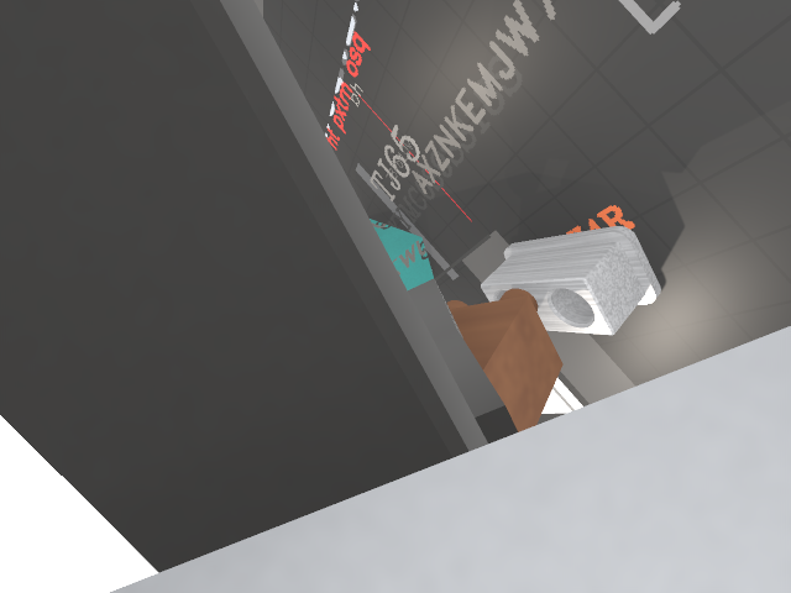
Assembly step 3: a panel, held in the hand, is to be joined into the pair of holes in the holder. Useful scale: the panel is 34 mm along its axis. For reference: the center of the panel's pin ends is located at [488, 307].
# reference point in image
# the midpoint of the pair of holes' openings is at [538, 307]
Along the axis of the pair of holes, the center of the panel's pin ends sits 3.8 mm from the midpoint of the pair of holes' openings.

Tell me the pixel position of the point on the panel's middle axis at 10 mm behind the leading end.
[471, 333]
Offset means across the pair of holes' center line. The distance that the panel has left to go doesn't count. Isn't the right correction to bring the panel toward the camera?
Yes
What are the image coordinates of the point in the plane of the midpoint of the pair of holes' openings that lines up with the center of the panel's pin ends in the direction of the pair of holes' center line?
[498, 297]
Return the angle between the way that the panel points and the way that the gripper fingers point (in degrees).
37
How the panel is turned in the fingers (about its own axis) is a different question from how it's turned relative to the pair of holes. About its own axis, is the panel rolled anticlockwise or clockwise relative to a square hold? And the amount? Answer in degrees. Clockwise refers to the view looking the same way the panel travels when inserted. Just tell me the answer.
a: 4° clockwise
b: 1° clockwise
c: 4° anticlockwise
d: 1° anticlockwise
c
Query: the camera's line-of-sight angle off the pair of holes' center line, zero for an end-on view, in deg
56
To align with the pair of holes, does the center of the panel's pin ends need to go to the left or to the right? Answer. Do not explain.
right
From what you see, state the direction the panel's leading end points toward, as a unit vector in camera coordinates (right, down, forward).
[0.53, -0.55, 0.65]
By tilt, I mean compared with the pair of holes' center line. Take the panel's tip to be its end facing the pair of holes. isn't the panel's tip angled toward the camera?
no
